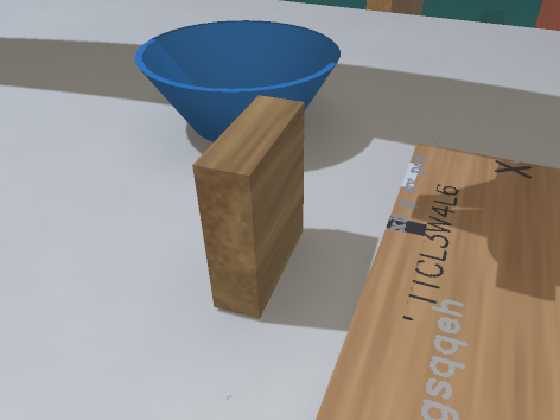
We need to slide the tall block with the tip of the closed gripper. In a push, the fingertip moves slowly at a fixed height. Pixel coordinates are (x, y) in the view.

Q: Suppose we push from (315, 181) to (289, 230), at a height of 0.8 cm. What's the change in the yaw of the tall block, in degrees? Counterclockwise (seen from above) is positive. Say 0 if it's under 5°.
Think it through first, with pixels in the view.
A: In the view, it goes mostly down.
The center of mass is at (259, 205). Projected to the push's height, it's at (261, 250).
The push's line passes right of the center of mass.
Pushing down, right of the center of mass, turns it clockwise.
Answer: -7
